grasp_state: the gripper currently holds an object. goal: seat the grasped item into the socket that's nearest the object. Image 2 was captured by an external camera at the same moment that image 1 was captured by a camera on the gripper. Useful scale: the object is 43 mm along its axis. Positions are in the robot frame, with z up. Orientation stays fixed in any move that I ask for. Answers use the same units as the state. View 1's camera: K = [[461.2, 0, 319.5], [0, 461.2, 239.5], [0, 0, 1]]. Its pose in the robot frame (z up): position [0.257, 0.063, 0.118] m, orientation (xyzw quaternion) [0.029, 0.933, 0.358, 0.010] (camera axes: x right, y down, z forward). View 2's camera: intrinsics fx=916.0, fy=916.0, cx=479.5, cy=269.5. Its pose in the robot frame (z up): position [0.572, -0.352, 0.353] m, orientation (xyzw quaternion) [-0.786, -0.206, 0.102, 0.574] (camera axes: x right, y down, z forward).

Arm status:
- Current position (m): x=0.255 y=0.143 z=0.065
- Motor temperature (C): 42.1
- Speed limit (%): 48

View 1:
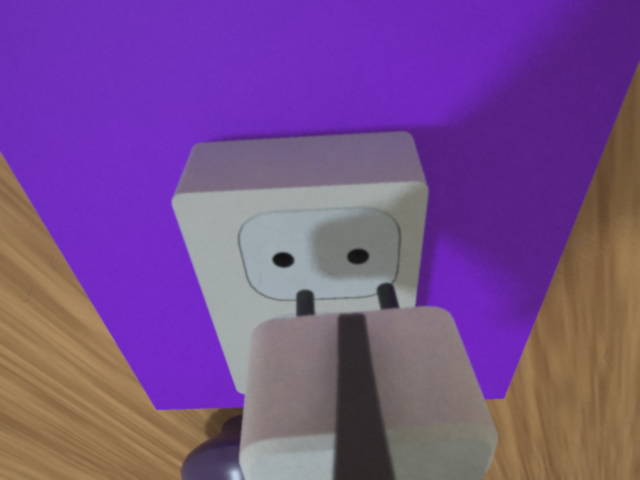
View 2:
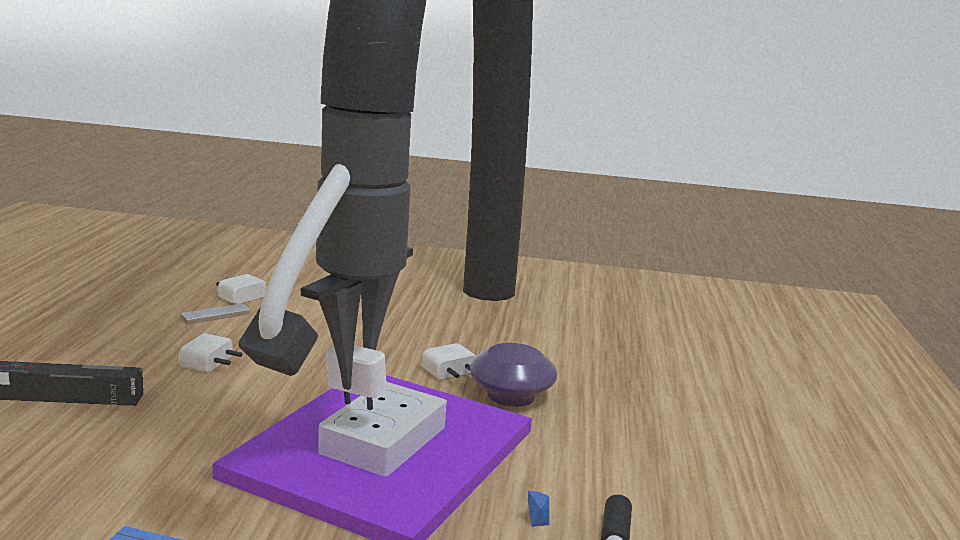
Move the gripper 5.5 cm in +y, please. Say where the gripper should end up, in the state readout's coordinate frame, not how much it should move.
x=0.255 y=0.198 z=0.065
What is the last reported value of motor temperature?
42.1 C
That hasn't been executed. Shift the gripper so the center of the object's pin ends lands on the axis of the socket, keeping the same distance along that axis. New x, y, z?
x=0.261 y=0.142 z=0.065
